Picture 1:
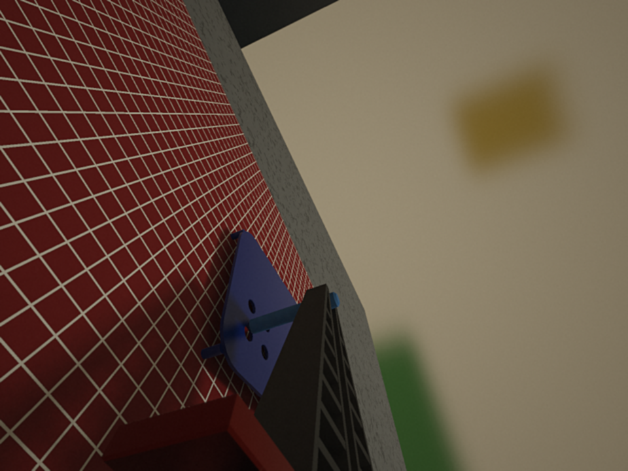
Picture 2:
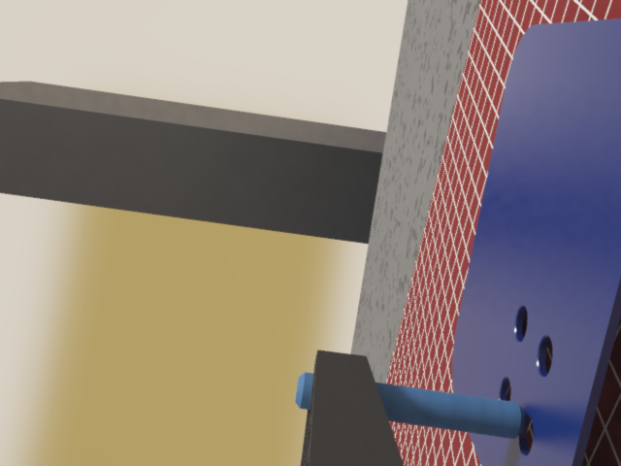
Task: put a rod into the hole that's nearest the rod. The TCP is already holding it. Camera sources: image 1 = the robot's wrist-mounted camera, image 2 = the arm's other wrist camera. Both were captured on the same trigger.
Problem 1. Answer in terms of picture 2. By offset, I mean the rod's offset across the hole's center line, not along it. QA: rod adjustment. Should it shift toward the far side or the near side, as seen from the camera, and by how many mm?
Near side, 3.8 mm
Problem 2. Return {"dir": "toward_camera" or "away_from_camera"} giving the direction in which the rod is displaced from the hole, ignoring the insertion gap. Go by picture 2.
{"dir": "away_from_camera"}
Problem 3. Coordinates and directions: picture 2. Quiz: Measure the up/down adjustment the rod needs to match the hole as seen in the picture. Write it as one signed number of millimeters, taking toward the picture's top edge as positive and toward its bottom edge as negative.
-2.9 mm
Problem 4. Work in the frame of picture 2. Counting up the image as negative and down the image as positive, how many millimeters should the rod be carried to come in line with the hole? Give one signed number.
+2.9 mm
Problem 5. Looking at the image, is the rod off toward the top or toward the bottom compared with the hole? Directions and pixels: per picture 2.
It's off toward the top of the image.
